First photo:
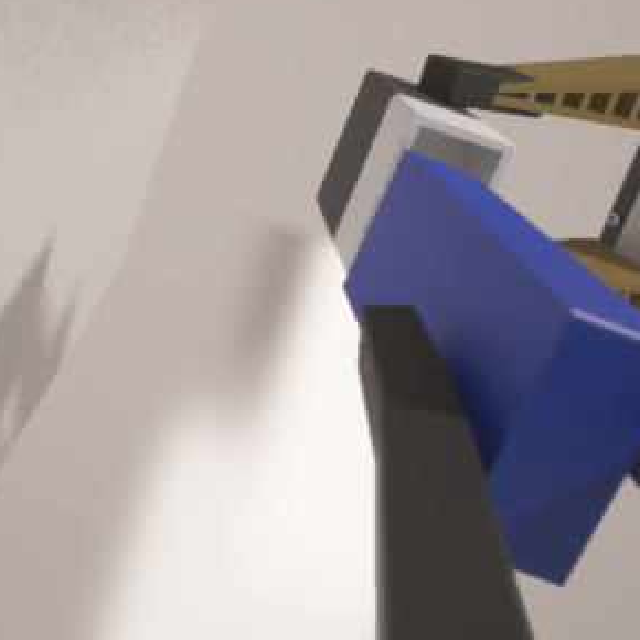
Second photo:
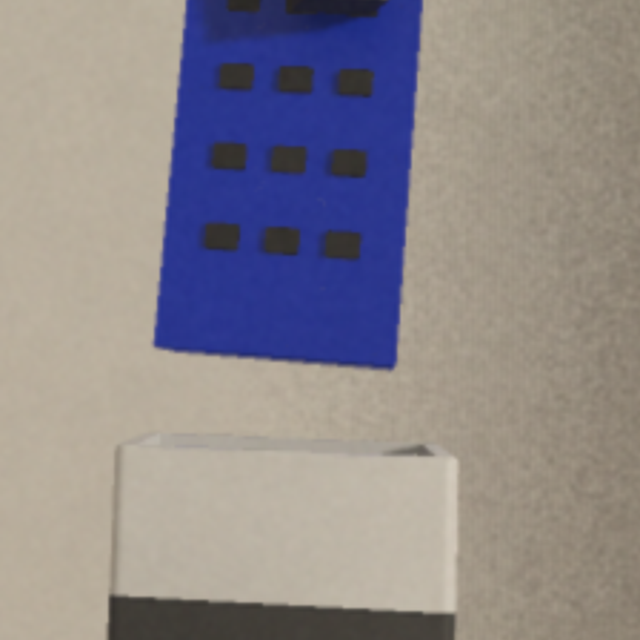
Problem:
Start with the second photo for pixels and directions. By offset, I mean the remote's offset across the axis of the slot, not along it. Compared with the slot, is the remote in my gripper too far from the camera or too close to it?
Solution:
It's too far from the camera.
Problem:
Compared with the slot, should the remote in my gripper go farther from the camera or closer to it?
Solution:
It should go closer to the camera.
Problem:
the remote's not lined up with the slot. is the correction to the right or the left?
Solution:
to the right
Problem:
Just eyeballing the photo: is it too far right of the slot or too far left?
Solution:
It's too far left.
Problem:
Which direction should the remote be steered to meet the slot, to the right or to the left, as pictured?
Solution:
It should be steered to the right.
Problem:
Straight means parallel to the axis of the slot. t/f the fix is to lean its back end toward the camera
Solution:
true
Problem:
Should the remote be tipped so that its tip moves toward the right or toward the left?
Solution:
Its tip should move toward the right.
